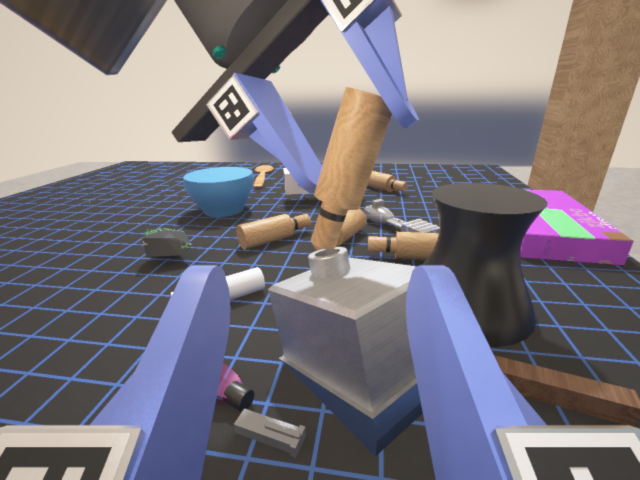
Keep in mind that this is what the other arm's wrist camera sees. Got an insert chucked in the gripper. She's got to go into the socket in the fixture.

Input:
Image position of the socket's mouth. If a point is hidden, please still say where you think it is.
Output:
(327, 252)
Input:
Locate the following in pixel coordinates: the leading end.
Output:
(322, 244)
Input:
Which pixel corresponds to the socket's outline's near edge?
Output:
(327, 255)
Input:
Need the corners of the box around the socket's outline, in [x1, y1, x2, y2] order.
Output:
[314, 248, 340, 256]
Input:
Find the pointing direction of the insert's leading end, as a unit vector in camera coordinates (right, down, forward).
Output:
[-0.28, 0.89, 0.35]
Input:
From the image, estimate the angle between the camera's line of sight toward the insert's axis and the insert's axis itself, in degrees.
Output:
70 degrees
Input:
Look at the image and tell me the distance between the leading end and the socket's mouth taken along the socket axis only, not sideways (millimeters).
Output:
5 mm
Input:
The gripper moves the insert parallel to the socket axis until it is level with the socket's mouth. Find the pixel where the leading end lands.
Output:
(324, 254)
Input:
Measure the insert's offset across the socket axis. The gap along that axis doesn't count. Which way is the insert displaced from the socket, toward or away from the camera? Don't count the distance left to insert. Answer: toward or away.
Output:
toward
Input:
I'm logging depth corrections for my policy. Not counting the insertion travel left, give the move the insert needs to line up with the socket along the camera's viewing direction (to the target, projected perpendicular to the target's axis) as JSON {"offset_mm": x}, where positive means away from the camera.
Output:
{"offset_mm": 3}
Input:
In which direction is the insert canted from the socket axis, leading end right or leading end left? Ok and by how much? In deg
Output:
Left, 27 degrees
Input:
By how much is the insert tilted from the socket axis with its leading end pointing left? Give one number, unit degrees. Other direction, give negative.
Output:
27
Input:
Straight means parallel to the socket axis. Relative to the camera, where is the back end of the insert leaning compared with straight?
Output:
Toward the camera
